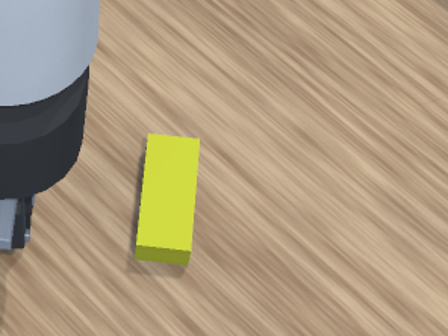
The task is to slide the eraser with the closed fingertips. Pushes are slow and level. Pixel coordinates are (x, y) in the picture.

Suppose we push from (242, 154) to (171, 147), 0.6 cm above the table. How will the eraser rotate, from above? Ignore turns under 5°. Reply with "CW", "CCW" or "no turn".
CCW
